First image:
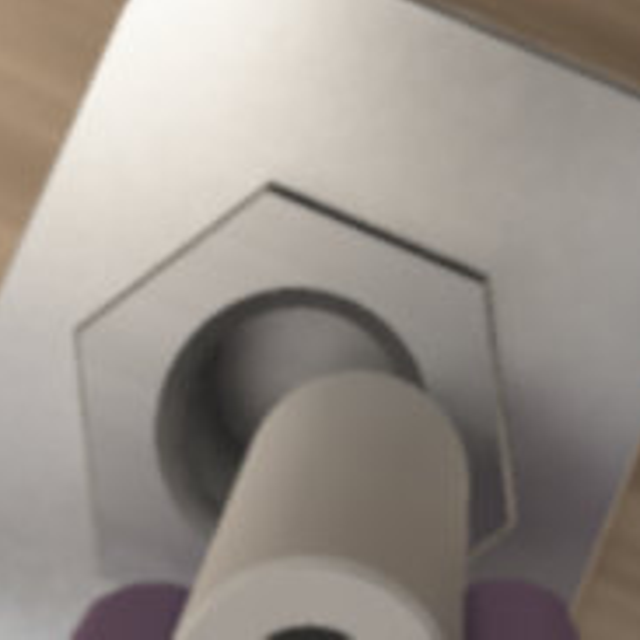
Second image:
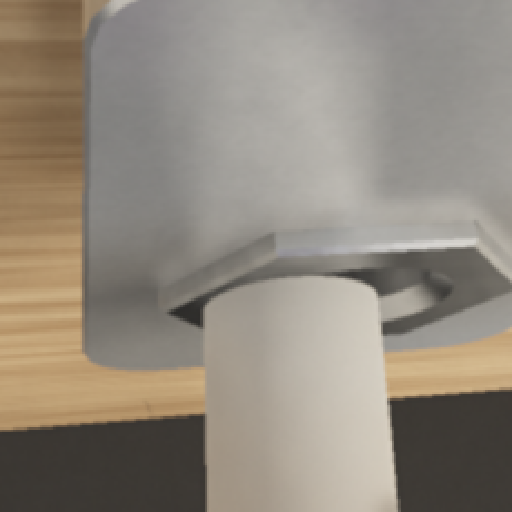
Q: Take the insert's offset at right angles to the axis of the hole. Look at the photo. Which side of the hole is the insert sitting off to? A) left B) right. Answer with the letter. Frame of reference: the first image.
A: B
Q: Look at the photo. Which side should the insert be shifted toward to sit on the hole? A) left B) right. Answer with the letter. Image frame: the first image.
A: A
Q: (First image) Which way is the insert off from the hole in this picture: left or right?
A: right
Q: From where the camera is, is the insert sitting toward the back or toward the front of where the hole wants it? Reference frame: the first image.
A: back
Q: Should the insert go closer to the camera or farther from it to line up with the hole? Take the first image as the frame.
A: Closer
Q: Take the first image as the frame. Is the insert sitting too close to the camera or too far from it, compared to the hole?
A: Too far
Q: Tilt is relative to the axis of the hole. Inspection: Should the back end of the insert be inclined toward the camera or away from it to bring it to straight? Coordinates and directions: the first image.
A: The back end should be inclined 3° toward the camera.
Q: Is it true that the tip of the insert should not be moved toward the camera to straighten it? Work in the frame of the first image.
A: Yes
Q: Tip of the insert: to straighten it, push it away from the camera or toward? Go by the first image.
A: Away
